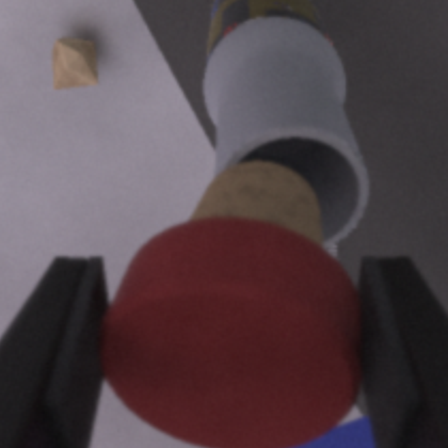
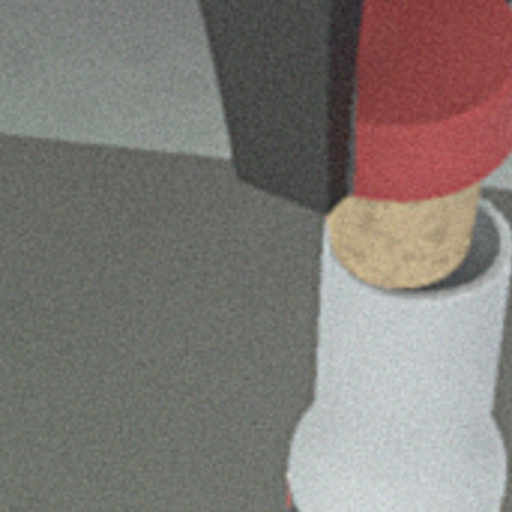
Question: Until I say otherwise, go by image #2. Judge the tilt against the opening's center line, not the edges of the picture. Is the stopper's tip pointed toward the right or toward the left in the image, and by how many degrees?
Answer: Toward the right, 3.5°
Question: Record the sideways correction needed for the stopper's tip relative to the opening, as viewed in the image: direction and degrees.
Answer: Left, 3.5°
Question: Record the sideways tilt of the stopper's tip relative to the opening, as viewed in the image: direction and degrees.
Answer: Right, 3.5°
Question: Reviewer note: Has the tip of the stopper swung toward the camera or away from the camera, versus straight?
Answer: The tip has swung 8.2° away from the camera.
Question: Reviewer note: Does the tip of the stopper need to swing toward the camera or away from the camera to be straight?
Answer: The tip needs to swing 8.2° toward the camera.
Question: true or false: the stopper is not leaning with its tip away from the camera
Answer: false
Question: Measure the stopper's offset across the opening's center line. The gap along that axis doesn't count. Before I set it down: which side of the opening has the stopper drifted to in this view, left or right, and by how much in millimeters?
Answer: Left, 3 millimeters
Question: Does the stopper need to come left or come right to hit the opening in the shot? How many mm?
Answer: Right, 3 mm
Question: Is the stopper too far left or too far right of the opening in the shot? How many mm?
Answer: Left, 3 mm
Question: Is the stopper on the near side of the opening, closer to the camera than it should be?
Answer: Yes
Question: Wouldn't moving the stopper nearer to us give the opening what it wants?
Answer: No
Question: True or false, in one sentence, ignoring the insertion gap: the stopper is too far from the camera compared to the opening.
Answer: False, it is not too far from the camera.
